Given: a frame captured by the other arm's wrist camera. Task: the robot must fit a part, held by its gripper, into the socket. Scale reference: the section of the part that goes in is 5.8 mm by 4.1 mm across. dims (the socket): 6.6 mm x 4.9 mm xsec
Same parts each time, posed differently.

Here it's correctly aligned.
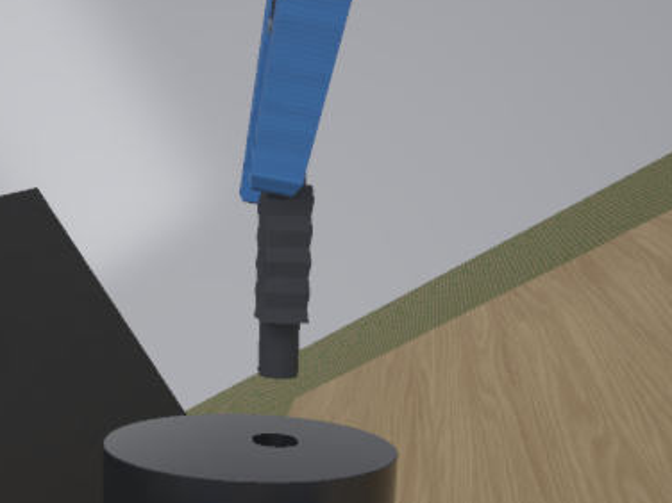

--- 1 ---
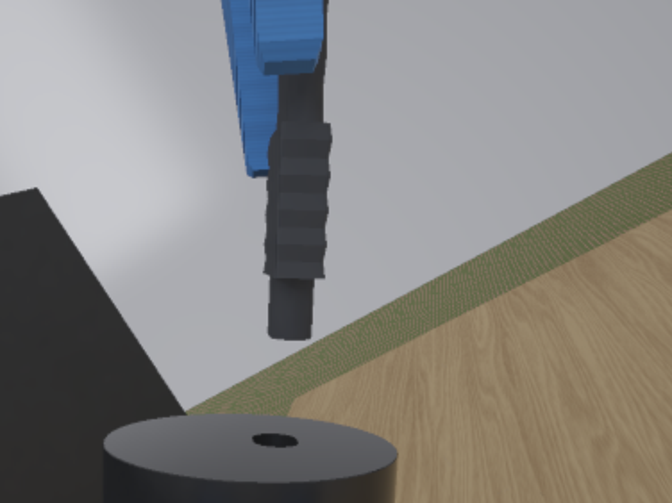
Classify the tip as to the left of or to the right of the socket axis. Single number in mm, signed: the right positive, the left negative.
1
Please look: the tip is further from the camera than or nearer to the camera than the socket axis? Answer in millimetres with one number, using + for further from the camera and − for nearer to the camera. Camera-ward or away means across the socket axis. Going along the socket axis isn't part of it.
-6
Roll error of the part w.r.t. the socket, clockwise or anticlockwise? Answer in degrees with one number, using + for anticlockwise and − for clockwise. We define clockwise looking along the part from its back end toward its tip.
0
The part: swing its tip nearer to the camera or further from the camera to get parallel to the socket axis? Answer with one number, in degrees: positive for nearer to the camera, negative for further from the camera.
2
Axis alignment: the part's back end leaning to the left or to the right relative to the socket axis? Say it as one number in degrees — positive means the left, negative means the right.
0
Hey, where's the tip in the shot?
(289, 336)
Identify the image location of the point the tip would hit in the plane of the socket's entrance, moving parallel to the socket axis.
(284, 453)

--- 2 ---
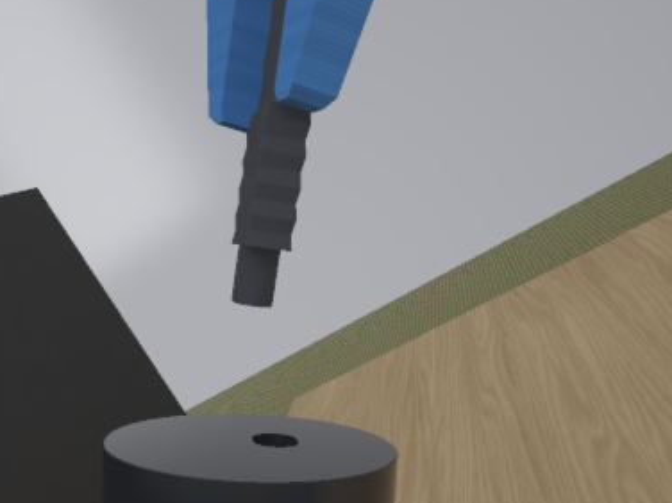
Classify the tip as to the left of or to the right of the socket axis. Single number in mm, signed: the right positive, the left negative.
-3
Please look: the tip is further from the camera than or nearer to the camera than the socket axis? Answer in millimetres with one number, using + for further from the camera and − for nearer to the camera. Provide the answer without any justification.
-1
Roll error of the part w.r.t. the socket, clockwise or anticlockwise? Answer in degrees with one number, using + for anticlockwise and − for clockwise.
5
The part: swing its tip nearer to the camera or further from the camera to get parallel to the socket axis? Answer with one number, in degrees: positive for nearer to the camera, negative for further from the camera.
2
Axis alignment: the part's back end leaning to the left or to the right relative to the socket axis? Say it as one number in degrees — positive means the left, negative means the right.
-6
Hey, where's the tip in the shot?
(251, 304)
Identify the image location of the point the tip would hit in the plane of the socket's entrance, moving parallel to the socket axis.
(246, 440)

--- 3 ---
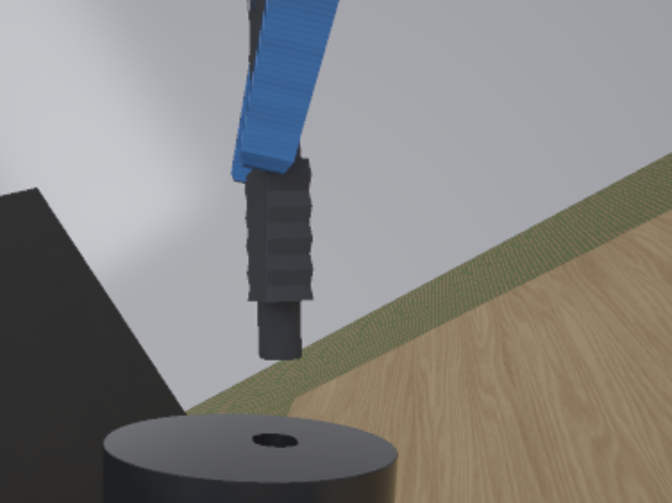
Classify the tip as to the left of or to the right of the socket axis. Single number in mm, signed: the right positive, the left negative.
0
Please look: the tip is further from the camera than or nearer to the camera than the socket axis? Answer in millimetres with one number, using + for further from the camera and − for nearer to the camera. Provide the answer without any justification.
-2
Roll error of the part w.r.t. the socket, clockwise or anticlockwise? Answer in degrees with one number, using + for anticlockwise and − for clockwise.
6
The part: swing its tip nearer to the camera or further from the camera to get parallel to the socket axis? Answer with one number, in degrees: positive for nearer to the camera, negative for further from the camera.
-1
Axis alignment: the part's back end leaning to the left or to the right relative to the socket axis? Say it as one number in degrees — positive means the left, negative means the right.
4
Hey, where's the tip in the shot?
(279, 357)
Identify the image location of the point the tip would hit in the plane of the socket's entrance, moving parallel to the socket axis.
(276, 444)

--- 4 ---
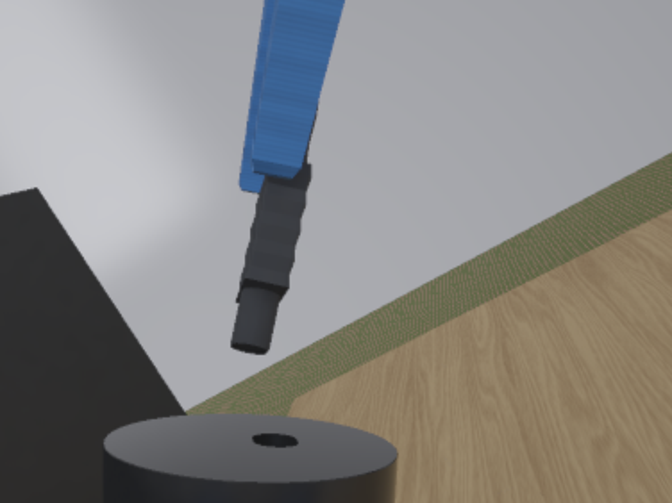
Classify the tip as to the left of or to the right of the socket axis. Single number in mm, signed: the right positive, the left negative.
-3
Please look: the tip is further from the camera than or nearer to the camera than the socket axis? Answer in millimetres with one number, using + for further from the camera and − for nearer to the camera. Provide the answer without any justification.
0
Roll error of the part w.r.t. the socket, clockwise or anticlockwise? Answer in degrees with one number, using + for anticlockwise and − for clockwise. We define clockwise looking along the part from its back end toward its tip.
0
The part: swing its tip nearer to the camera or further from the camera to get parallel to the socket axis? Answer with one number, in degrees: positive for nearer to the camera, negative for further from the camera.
-16
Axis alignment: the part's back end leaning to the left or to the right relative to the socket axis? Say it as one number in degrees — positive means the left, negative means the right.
-9
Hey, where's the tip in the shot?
(249, 349)
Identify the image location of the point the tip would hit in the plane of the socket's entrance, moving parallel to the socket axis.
(246, 439)

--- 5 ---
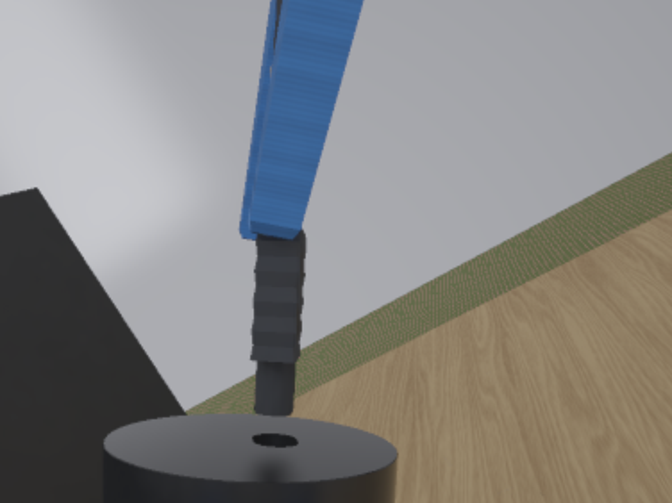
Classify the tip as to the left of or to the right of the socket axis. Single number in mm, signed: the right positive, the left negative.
0
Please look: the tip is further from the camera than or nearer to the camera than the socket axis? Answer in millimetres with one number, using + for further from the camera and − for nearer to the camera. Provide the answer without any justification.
0
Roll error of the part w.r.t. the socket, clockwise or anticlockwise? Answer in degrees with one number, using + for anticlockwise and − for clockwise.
-11
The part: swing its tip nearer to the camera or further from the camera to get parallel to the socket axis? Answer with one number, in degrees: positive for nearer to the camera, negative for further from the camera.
-2
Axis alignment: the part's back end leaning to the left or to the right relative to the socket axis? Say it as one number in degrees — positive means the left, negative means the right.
-1
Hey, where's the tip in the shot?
(273, 412)
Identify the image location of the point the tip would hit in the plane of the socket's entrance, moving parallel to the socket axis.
(272, 440)

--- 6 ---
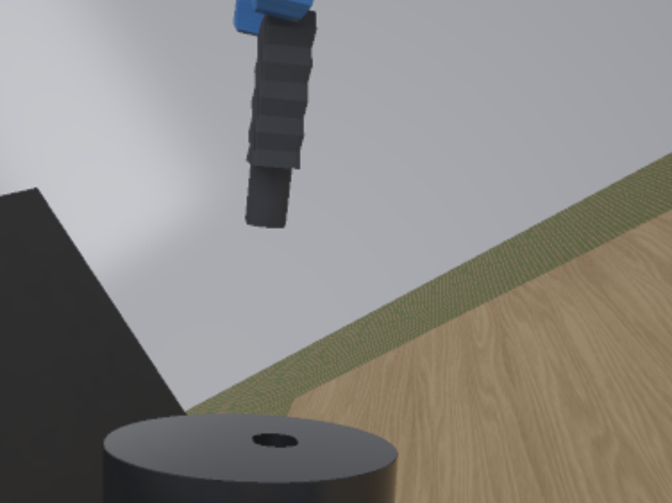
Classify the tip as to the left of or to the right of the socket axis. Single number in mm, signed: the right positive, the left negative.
-2
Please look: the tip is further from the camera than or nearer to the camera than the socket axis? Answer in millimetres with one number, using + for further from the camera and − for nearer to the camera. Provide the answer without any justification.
-1
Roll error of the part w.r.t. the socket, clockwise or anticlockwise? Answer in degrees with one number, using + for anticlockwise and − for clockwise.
-1
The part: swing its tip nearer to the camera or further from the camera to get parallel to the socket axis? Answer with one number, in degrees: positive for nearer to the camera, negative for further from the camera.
10
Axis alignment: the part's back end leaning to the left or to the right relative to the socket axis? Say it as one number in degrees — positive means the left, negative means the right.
-4
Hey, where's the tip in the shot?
(264, 224)
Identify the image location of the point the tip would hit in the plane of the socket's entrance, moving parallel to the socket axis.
(257, 441)

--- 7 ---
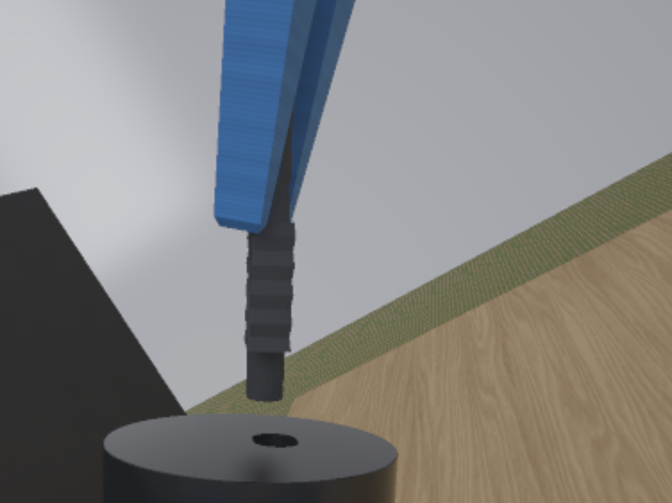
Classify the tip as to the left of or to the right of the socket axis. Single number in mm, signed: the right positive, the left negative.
-1
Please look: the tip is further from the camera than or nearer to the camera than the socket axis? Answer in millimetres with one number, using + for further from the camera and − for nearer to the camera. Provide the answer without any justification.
4
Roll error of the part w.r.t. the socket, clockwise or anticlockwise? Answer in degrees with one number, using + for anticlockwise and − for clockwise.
-2
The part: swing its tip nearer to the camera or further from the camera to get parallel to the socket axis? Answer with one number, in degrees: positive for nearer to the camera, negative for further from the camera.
2
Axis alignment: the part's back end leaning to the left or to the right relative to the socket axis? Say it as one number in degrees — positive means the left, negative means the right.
0
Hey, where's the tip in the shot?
(264, 396)
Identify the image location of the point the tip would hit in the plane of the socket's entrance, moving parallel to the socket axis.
(262, 431)
